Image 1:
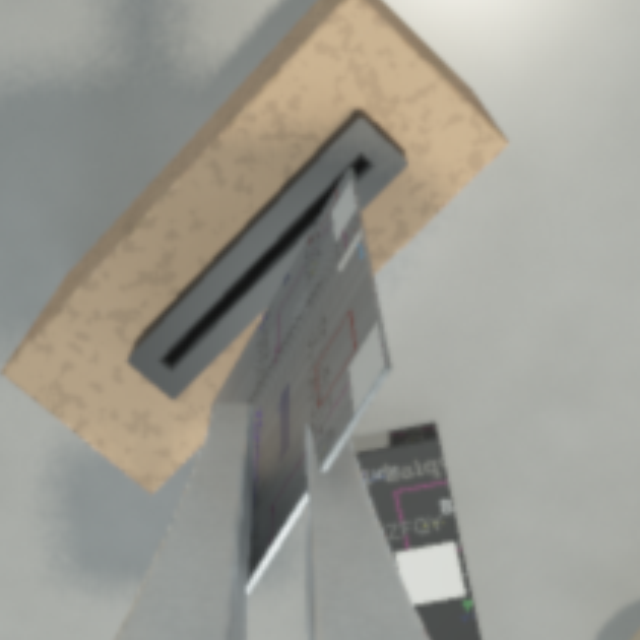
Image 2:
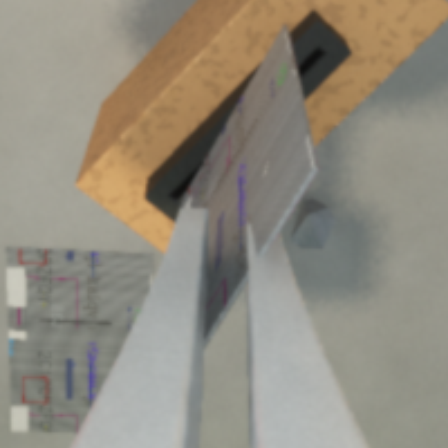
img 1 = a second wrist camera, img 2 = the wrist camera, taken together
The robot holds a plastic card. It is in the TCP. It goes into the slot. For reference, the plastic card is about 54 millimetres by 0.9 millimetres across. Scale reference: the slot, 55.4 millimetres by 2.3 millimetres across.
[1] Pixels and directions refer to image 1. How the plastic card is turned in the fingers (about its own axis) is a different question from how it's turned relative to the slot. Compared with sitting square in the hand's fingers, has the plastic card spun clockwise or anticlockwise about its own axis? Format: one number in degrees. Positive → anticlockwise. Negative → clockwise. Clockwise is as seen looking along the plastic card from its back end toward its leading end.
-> -29

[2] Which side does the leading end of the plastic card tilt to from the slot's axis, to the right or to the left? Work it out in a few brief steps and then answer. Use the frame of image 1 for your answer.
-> Leading end at (279, 291)
50 mm back along its center line: (276, 412)
If it were straight, that would be at (265, 404)
The difference has a component of 11.9 px to the right
At about 6.84 px/mm, that's 11.9 / 6.84 = 1.7 mm
Its back end leans asin(1.7 / 50) = 2° that way, so its leading end points to the left
So: Left

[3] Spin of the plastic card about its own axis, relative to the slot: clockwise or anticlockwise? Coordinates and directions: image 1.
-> Anticlockwise

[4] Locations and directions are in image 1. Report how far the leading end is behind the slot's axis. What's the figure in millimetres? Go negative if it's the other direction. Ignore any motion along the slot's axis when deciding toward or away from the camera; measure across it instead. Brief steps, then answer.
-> Image 1: leading end at (279, 291), slot at (262, 265)
Image 2: leading end at (232, 116), slot at (244, 127)
Let g be the gap along the axis, d the offset away from image 1's camera, and s the offset to the right in image 1
s ≈ 3.8 mm
In image 1 it looks 4.1 mm out along the axis: 0.32 g + 0.95 d - 0.03 s = 4.1
In image 2 it looks -3.2 mm out along the axis: 0.39 g - 0.89 d - 0.23 s = -3.2
Solving: g = 2.4 mm, d = 3.6 mm
So: 3.6

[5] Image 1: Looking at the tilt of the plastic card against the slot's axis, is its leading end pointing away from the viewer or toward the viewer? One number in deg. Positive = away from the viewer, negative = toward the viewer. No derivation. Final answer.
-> -1
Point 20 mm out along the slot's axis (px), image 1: (256, 302)
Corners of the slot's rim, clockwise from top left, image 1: (360, 156), (369, 165), (171, 367), (162, 360)
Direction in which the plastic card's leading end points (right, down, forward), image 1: [-0.01, -0.37, 0.93]
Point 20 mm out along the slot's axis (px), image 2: (248, 160)
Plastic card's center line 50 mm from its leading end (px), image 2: (231, 204)
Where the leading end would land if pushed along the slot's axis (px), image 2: (232, 112)
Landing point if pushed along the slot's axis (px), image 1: (280, 286)
